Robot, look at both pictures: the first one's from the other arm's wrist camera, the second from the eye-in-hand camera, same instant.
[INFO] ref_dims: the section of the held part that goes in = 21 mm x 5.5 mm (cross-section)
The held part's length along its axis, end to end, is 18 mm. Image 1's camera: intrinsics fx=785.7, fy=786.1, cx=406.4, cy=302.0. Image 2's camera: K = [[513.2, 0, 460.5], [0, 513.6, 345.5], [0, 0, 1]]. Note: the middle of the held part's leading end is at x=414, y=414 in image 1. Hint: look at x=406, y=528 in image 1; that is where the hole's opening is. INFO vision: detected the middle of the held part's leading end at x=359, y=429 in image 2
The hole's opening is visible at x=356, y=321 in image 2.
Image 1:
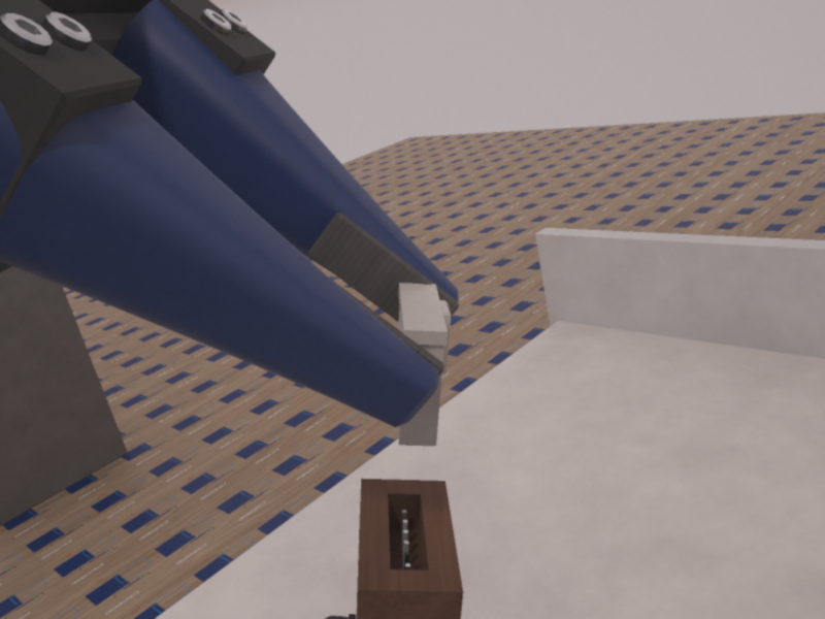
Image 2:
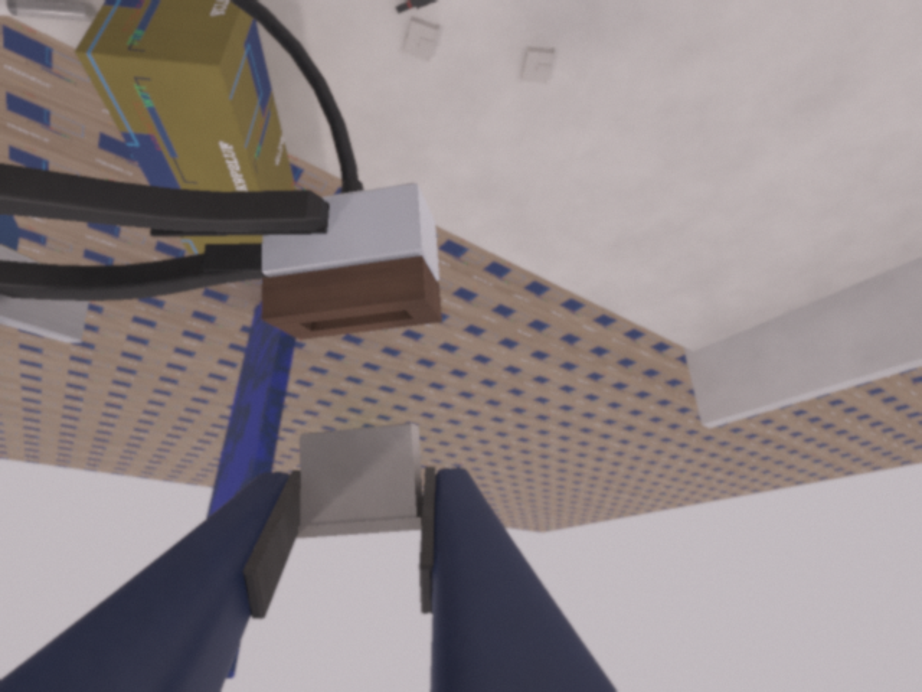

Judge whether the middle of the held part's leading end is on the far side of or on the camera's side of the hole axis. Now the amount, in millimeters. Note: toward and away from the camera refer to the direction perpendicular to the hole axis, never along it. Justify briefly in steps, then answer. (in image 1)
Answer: Image 1: leading end at x=414, y=414, hole at x=406, y=528
Image 2: leading end at x=359, y=429, hole at x=356, y=321
Let g be the gap along the axis, d the offset away from image 1's camera, and s the offset to the right in image 1
s ≈ 0.0 mm
In image 1 it looks 17.4 mm out along the axis: 0.83 g + 0.56 d = 17.4
In image 2 it looks 0.0 mm across the axis (right is positive): 0.96 d + 0.27 s = 0.0
Solving: g = 21.0 mm, d = 0.0 mm
=> 0.0 mm
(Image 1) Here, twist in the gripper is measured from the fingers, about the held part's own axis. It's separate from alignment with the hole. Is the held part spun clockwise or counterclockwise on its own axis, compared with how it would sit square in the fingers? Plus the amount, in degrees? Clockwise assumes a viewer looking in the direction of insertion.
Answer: Counterclockwise, 10°
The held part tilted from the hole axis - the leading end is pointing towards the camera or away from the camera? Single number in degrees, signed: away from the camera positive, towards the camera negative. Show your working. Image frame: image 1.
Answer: If it were straight, the held part would be seen about 64° from end-on
It's seen about 64° from end-on
Its tail end leans 64 - 64 = 0°
=> 0
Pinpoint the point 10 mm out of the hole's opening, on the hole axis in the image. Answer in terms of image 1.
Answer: x=409, y=475
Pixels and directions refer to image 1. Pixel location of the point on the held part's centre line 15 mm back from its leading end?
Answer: x=420, y=324
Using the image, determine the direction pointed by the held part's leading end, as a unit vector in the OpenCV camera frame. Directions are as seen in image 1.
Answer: [-0.06, 0.95, 0.31]
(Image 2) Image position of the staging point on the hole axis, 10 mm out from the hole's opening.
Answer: x=358, y=371
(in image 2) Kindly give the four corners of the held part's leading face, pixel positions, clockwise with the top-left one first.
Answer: x=299, y=433, x=411, y=422, x=418, y=424, x=312, y=435
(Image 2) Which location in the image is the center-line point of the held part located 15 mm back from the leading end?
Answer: x=362, y=513
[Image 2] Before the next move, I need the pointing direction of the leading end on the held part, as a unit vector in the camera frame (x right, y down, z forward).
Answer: [-0.08, -0.97, 0.24]
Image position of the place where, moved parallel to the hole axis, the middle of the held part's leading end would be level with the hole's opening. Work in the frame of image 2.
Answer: x=356, y=321
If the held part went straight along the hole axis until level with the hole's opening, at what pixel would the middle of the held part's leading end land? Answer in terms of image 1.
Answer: x=406, y=528
